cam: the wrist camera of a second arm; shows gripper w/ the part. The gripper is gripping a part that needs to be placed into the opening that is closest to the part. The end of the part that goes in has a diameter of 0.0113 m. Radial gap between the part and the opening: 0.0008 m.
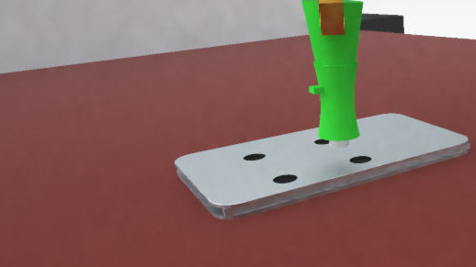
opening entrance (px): (360, 159)
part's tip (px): (339, 145)
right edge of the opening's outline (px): (371, 158)
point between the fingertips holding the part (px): (333, 30)
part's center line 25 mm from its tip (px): (337, 101)
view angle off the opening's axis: 71°
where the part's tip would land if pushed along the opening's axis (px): (341, 159)
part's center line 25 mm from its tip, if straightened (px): (334, 101)
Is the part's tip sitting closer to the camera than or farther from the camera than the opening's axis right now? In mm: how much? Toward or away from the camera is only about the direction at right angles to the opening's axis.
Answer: 2 mm farther
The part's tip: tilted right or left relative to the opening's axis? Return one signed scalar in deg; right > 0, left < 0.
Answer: -3
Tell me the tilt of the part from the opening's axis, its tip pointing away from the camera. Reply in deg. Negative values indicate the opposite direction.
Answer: 0
